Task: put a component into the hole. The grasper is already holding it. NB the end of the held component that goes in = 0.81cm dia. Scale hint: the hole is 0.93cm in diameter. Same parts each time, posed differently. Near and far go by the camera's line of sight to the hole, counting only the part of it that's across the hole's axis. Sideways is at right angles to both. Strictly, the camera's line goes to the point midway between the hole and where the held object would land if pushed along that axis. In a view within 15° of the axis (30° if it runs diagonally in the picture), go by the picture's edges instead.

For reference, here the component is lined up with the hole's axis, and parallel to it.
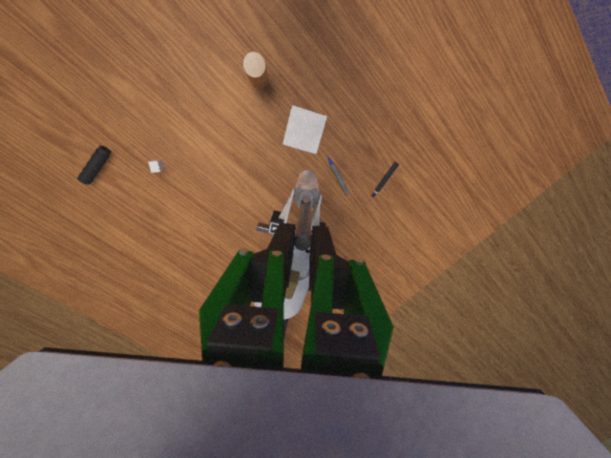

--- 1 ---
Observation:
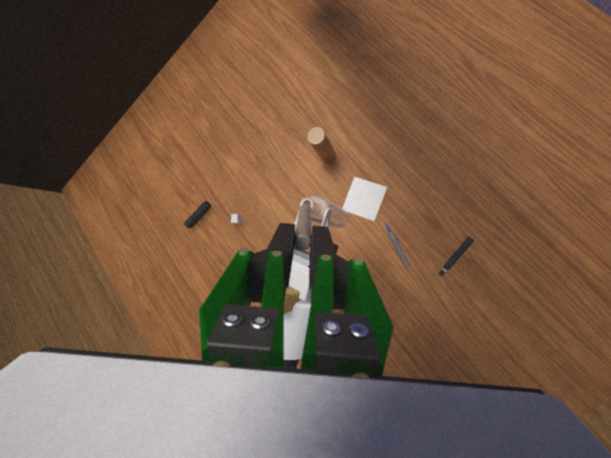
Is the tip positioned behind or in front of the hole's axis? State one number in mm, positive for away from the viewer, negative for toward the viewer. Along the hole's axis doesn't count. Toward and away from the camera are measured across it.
-2.1
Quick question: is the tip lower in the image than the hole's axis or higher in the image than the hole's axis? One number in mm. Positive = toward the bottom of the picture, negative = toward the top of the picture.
-0.9
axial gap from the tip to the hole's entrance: 6.7 mm

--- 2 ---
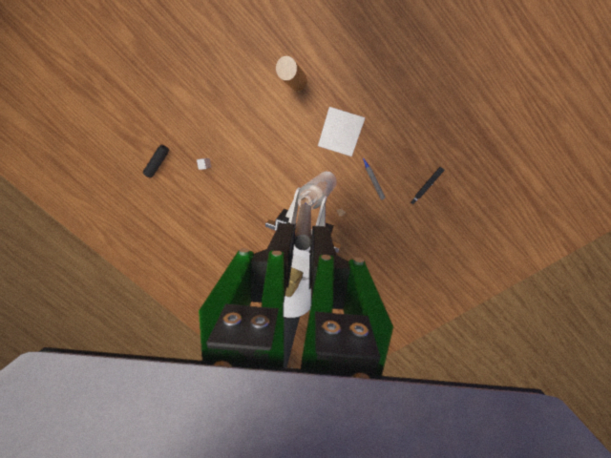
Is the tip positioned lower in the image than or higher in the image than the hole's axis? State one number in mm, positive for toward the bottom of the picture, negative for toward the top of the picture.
+0.3
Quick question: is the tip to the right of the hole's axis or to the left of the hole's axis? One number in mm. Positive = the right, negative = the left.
+1.6
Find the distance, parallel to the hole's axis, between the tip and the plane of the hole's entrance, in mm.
Can't tell exactly from this far: probably 0 to 9 mm. A closer look would settle it.

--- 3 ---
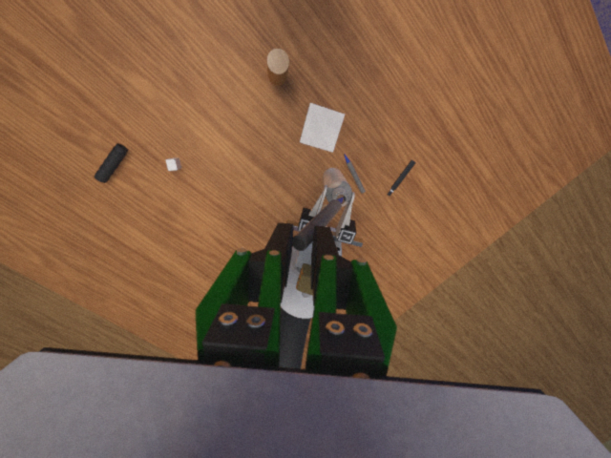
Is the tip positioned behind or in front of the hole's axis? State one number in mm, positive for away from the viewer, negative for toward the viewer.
-3.1
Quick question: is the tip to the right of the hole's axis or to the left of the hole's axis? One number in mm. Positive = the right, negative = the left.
+1.5
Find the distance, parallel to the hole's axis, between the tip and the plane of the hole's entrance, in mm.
Can't tell exactly from this far: probably 0 to 15 mm. A closer look would settle it.

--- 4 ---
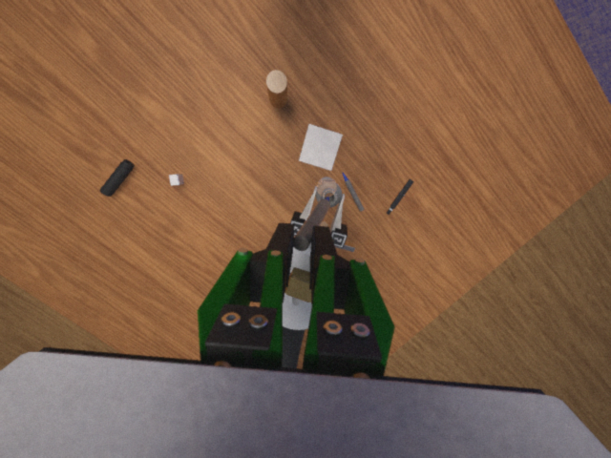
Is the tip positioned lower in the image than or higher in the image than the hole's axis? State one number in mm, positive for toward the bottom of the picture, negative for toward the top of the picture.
-0.7
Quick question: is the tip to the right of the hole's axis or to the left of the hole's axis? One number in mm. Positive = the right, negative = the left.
-1.3
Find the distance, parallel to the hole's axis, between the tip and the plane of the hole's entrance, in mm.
Can't tell exactly when looking along the axis: probably 0 to 12 mm. A look from the side would settle it.

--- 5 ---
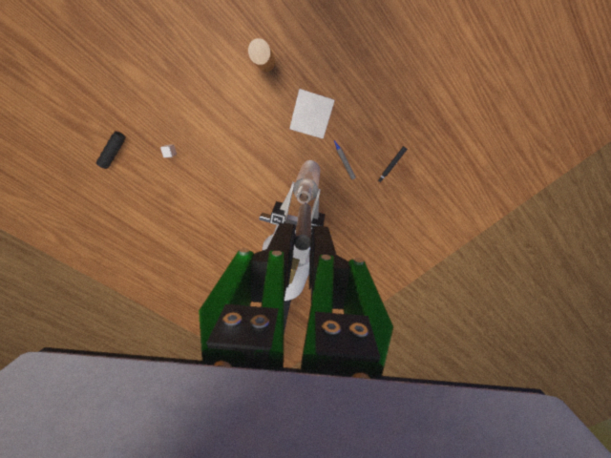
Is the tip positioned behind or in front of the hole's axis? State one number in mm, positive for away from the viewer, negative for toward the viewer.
-1.8
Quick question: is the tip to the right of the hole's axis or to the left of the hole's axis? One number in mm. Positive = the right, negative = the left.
+3.4
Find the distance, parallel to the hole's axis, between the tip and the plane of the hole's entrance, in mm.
Can't tell exactly from this far: probably 0 to 26 mm. A closer look would settle it.

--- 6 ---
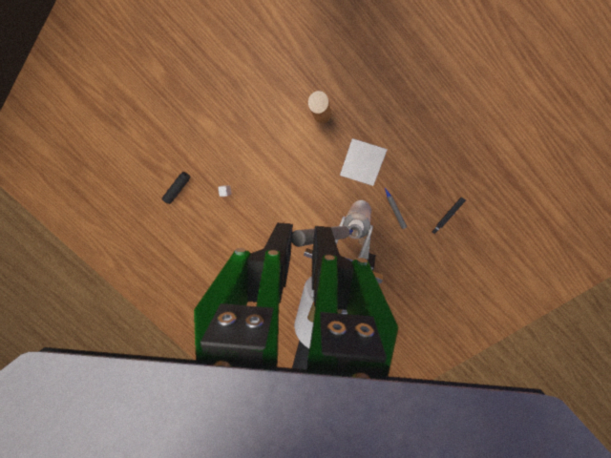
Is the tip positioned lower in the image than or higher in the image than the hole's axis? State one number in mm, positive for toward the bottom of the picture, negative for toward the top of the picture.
-1.4
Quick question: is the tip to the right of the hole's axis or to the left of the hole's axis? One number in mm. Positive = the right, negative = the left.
-1.8
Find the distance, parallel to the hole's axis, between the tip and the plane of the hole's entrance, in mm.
Can't tell exactly when looking along the axis: probably 0 to 10 mm. A look from the side would settle it.

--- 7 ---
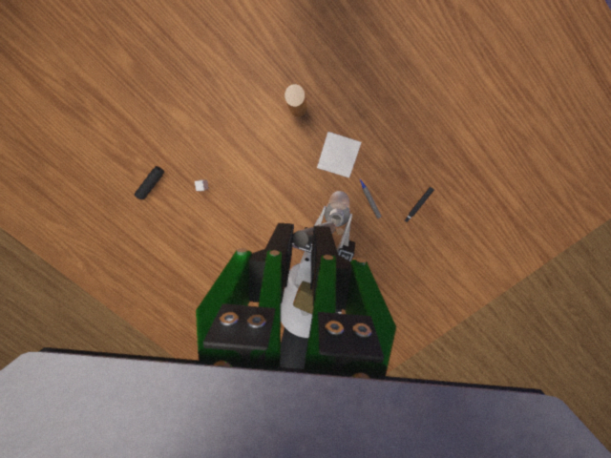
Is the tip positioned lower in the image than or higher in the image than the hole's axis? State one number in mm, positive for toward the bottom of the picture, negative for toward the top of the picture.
+3.4
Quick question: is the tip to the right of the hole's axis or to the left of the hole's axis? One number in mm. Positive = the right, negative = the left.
-0.5
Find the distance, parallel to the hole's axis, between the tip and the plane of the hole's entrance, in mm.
Can't tell exactly when looking along the axis: probably 0 to 18 mm. A look from the side would settle it.
